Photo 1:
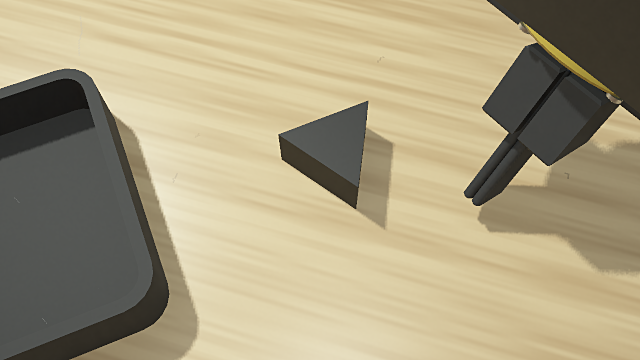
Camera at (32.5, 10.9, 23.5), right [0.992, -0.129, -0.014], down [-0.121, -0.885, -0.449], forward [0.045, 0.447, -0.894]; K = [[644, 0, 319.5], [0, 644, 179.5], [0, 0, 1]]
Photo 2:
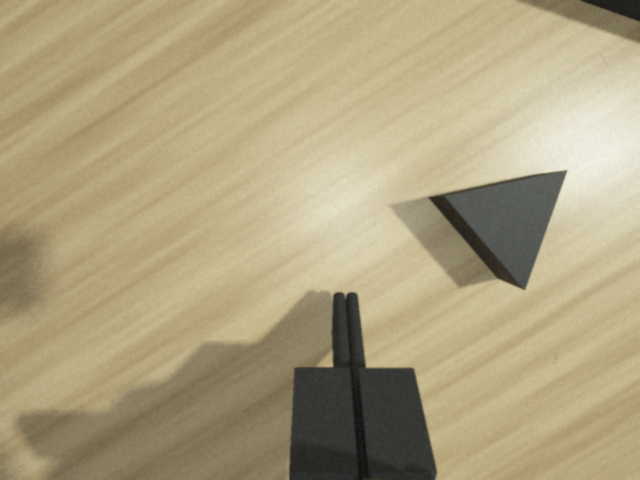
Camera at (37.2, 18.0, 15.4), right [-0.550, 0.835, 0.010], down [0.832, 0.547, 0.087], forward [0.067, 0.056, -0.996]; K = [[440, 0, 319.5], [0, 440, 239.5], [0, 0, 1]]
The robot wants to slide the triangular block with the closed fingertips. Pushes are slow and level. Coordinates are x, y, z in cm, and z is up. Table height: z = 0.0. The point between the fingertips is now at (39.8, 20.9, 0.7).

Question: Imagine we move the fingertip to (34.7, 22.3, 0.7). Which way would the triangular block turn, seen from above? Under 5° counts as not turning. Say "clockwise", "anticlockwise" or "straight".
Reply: clockwise

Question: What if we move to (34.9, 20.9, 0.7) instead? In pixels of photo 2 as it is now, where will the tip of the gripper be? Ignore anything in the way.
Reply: (425, 192)
